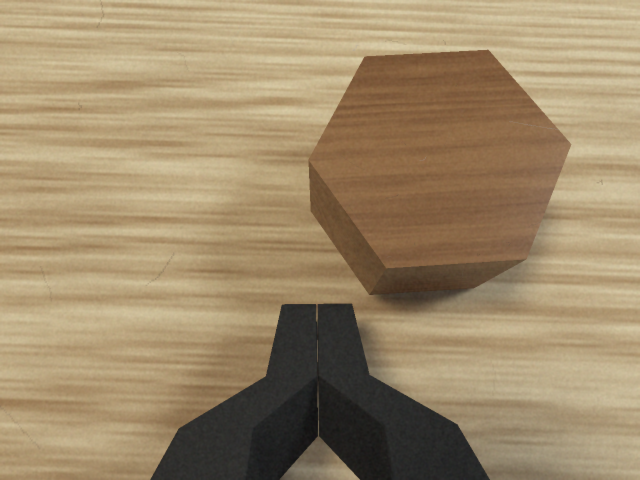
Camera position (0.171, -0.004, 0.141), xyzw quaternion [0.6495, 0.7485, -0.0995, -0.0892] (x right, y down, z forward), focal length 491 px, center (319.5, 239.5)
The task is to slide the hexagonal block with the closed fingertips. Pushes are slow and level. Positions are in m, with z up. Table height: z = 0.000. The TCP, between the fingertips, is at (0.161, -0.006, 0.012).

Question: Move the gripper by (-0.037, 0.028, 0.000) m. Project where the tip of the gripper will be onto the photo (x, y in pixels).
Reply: (437, 215)

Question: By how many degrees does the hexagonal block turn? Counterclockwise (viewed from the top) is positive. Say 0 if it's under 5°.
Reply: 29
